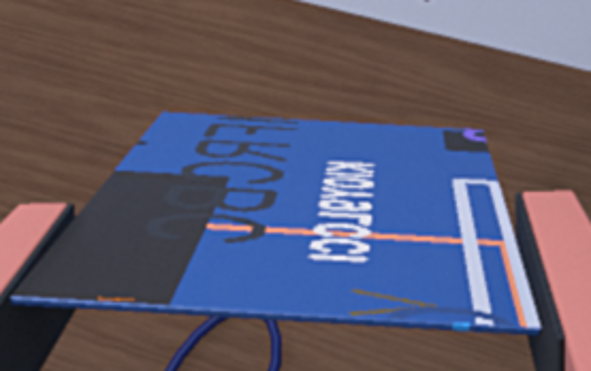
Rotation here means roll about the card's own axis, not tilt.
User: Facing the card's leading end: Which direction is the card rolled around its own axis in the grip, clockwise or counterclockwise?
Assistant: Counterclockwise
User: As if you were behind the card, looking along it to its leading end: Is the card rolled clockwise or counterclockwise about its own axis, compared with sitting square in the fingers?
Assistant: Clockwise
